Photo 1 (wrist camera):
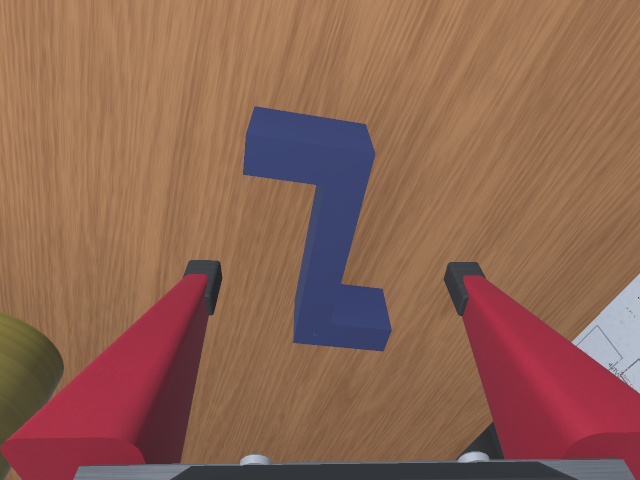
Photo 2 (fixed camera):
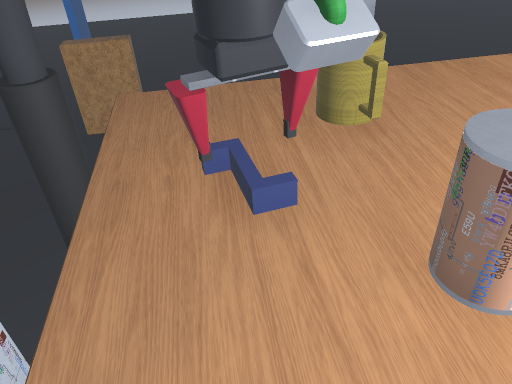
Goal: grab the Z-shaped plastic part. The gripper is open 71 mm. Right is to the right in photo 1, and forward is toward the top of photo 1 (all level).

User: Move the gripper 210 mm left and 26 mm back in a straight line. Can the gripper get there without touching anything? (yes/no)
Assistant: no
